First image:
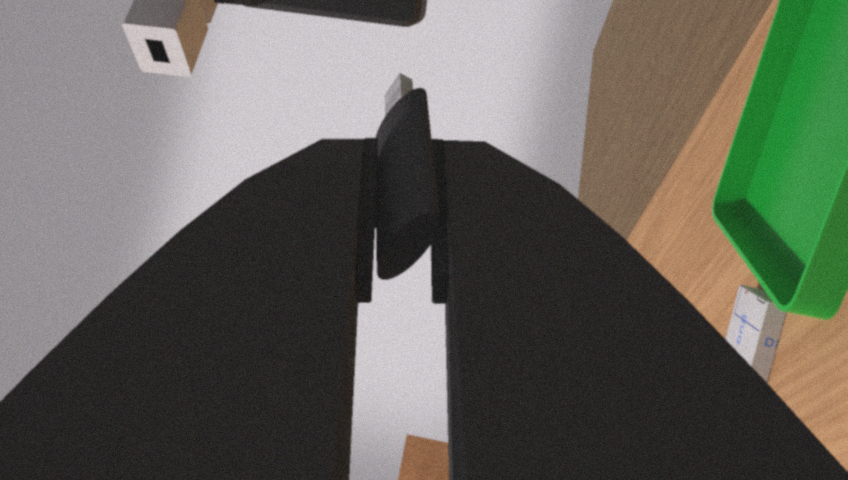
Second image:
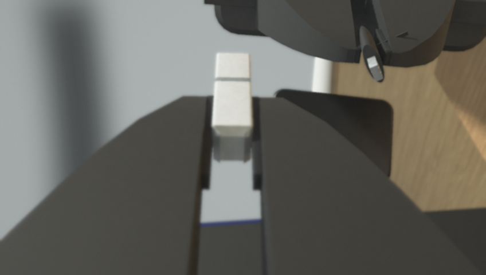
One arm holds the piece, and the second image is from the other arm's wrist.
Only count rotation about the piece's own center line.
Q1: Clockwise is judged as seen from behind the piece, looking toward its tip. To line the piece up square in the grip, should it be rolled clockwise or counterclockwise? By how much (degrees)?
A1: Counterclockwise, 31°

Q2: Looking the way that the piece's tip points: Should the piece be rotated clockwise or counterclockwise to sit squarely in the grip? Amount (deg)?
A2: Counterclockwise, 31°

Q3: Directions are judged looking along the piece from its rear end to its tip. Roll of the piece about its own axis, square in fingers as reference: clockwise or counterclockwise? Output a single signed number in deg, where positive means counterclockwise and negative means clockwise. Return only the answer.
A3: -31

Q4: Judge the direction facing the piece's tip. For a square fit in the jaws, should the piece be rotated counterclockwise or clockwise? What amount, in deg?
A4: Clockwise, 31°
